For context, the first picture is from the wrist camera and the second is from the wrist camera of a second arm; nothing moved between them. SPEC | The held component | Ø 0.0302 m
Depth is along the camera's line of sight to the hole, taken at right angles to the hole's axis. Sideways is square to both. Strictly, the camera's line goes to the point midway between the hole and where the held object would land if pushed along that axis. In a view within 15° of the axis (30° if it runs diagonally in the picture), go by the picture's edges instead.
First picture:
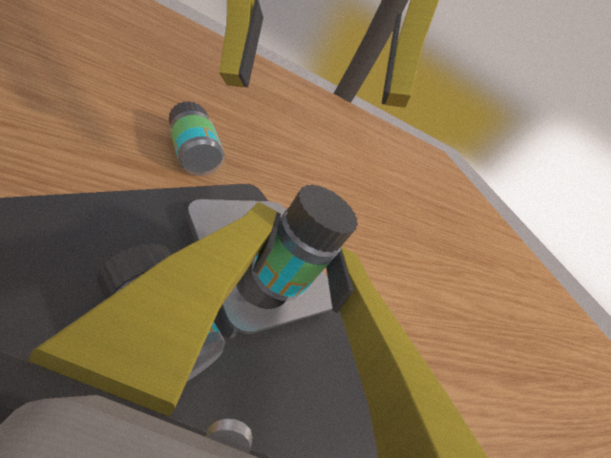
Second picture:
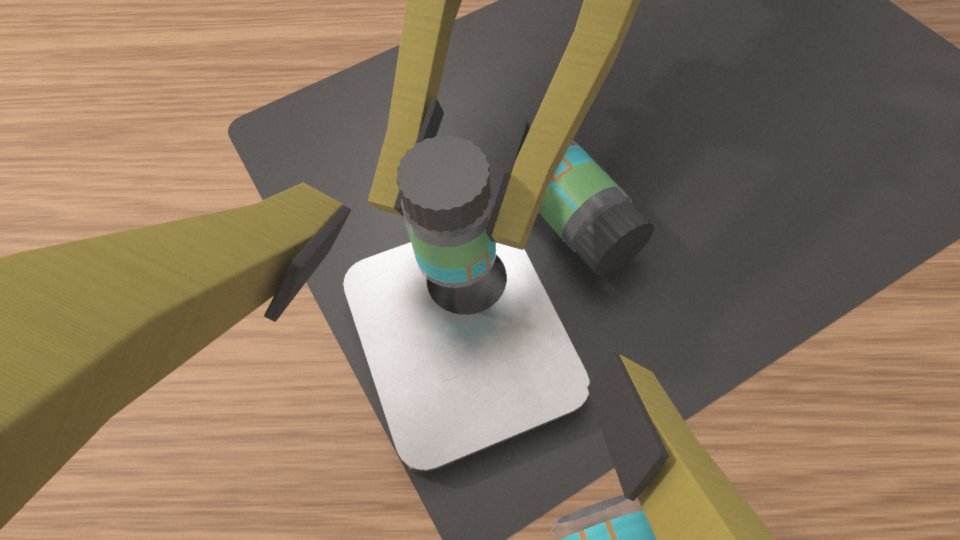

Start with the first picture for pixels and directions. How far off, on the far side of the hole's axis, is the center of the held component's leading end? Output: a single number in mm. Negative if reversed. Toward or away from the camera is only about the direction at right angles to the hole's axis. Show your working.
The first picture: lower end at [278, 276], hole at [263, 282]
The second picture: lower end at [456, 254], hole at [466, 277]
Let g be the gap along the axis, d the offset away from the first picture's camera, and s the offset to the right in the first picture
s ≈ 4.6 mm
In the first picture it looks 6.7 mm out along the axis: 0.67 g + 0.74 d - 0.02 s = 6.7
In the second picture it looks 9.3 mm out along the axis: 0.48 g - 0.67 d + 0.57 s = 9.3
Solving: g = 11.8 mm, d = -1.5 mm
So: -1.5
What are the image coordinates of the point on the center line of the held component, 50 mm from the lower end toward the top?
[328, 208]
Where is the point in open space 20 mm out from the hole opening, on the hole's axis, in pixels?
[278, 260]
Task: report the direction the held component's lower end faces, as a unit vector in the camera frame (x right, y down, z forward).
[-0.47, 0.67, 0.57]
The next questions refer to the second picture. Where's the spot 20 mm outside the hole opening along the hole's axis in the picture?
[462, 251]
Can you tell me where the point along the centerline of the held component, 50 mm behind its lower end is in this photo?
[442, 172]
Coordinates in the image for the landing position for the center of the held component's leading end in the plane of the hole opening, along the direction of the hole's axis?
[458, 269]
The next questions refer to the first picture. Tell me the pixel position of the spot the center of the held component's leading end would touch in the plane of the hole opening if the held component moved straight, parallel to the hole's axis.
[268, 289]
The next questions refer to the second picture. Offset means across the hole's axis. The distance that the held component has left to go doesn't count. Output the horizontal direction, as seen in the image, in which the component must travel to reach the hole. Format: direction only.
right
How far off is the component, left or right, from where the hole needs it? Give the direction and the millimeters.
2.5 mm left
